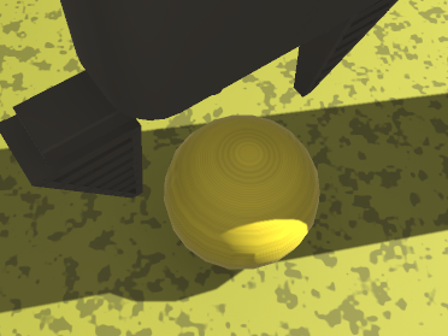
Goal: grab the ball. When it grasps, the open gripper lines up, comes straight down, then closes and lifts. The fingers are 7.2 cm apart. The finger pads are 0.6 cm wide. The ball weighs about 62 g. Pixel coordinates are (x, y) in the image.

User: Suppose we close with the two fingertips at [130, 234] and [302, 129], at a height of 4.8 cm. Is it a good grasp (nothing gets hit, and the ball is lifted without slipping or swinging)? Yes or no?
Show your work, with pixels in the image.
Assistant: Way in: clear.
The fingers overlap it by 1.0 cm from their tips.
They meet a corner or a slope.
That's too steep for friction to hold.
Answer: No
